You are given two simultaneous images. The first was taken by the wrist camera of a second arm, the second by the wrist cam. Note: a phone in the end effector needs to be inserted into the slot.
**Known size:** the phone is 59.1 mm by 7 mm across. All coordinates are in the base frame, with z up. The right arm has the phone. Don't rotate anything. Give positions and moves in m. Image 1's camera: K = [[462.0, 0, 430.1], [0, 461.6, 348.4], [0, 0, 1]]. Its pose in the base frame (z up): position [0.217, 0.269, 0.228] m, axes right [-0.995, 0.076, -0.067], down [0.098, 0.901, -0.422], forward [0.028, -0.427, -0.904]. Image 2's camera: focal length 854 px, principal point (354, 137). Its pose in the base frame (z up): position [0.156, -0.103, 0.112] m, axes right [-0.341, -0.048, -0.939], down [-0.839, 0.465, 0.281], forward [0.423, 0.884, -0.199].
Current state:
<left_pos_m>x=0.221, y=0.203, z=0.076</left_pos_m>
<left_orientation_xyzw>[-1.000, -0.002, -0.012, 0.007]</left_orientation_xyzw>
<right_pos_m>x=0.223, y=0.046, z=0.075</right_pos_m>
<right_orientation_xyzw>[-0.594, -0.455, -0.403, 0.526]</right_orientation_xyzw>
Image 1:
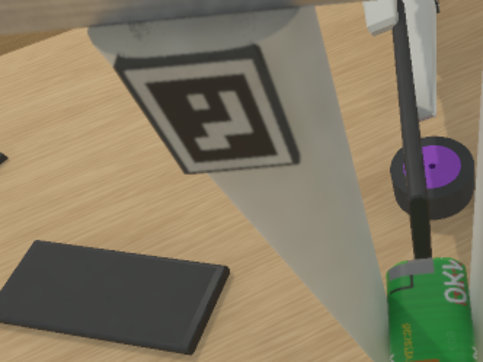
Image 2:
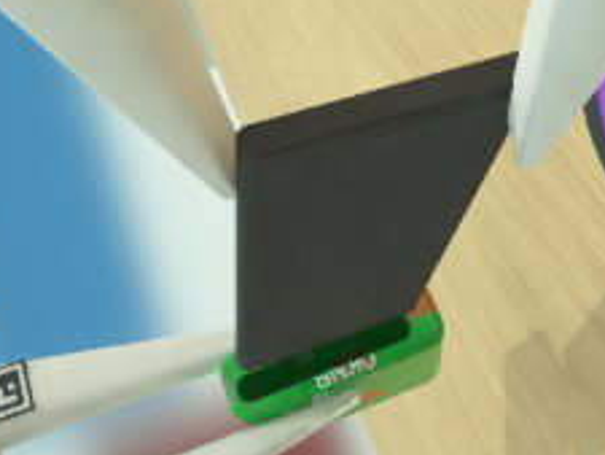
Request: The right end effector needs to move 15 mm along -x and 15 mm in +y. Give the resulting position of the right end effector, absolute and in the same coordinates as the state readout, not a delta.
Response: x=0.208, y=0.061, z=0.075
